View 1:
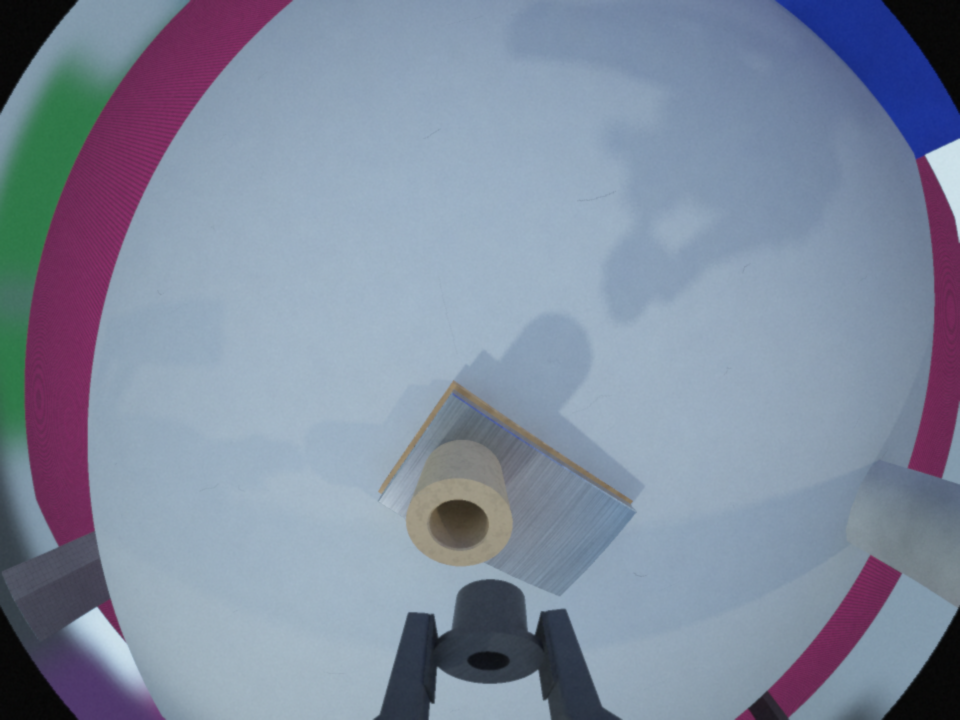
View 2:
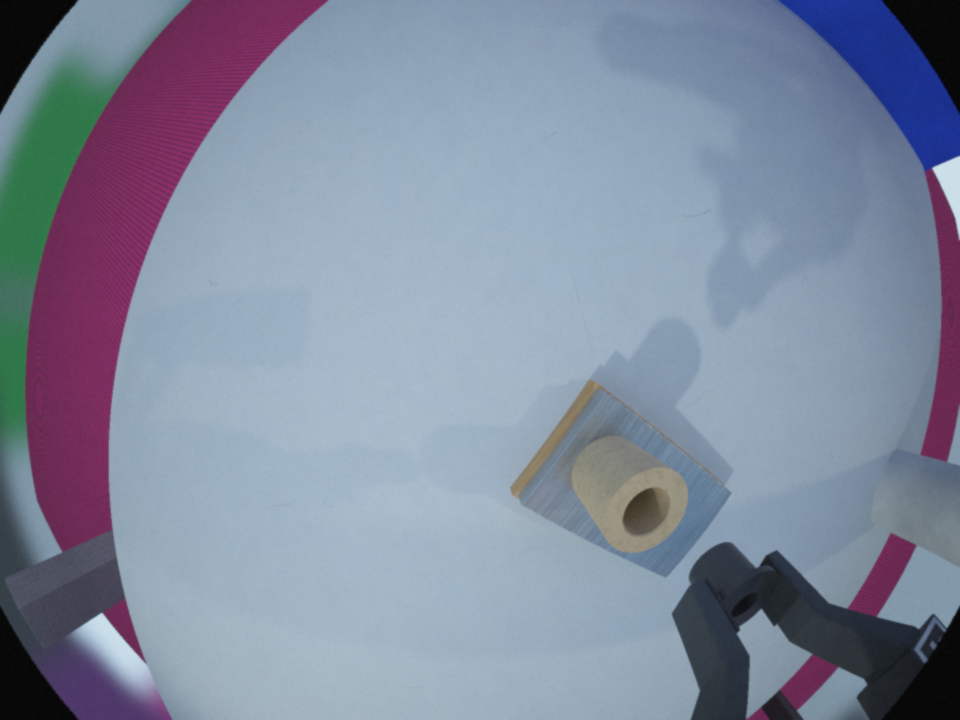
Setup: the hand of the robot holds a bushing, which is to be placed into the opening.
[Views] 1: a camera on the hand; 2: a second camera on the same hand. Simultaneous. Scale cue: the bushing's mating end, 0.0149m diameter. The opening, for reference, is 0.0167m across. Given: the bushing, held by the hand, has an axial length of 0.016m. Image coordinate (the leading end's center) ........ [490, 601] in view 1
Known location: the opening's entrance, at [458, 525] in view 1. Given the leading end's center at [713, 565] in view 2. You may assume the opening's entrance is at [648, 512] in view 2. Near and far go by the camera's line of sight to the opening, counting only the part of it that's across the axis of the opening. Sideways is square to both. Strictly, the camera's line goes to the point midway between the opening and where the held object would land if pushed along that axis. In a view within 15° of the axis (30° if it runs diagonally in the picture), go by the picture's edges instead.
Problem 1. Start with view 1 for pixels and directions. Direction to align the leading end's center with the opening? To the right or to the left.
left

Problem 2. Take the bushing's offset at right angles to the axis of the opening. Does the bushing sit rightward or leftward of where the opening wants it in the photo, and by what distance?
Rightward, 7.6 mm

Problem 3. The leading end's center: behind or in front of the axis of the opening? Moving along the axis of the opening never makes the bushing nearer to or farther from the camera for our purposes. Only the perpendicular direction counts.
behind

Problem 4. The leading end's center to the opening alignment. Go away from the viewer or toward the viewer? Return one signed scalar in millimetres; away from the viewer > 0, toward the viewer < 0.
-4.1

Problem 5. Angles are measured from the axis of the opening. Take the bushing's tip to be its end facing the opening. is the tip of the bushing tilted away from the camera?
no

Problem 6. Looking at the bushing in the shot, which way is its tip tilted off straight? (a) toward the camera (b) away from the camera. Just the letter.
a

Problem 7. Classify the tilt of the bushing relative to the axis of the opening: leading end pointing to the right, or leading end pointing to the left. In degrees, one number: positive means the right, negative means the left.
4
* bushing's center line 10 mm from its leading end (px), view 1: [489, 636]
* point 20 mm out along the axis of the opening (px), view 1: [455, 570]
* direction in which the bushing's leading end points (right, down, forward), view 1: [0.05, -0.13, 0.99]
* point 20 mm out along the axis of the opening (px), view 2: [681, 546]
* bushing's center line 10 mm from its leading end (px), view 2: [732, 588]
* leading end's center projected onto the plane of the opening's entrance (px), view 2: [666, 520]
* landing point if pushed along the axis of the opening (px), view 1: [486, 537]
